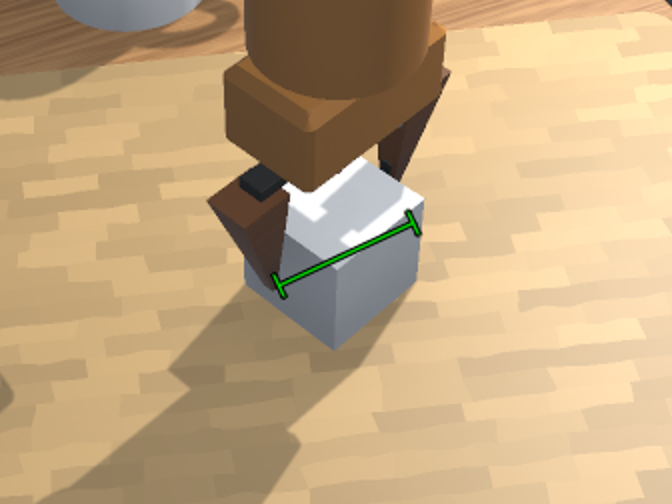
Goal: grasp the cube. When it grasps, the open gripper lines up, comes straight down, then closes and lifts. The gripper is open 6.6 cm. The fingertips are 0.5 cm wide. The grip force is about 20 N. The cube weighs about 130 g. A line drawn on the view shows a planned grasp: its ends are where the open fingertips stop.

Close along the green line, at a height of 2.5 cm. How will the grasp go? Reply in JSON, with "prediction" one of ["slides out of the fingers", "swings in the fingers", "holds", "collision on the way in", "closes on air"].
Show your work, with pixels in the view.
Open fingertips: (278, 285) and (413, 222)
Way in: clear.
The fingers overlap it by 2.7 cm from their tips.
Width at the pads: 5.4 cm
Once gripped, the pads press on it about 15° from head-on.
Weight: about 130 g
Center of mass: (331, 242), 0.8 cm horizontally from the middle of where it's gripped
The pads can hold that.
Answer: {"prediction": "holds"}
